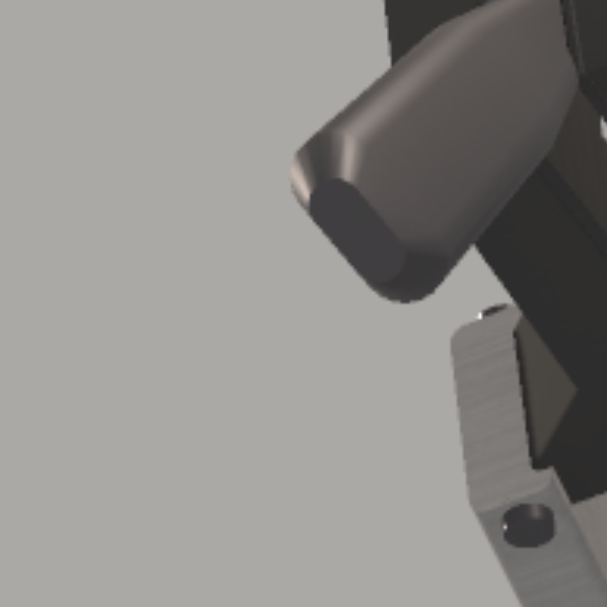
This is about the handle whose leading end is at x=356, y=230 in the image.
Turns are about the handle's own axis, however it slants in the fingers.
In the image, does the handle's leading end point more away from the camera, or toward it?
Toward
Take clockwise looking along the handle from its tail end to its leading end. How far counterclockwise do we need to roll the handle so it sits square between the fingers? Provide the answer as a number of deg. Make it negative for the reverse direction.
17.1
